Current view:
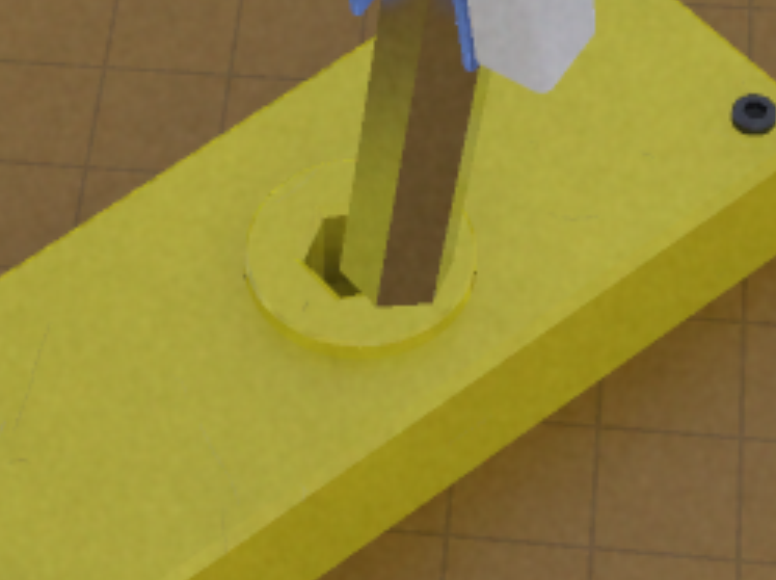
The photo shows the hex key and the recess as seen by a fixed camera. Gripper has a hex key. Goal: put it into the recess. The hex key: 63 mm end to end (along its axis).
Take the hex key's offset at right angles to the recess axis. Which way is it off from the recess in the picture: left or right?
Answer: Right
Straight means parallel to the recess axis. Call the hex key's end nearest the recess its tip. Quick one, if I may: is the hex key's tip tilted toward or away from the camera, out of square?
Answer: Toward
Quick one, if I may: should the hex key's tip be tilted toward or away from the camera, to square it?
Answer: Away
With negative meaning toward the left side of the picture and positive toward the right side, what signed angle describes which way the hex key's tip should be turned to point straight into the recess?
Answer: +6°
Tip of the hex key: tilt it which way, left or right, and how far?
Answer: 6° to the right
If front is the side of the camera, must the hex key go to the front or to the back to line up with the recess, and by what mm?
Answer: To the back, 12.9 mm.
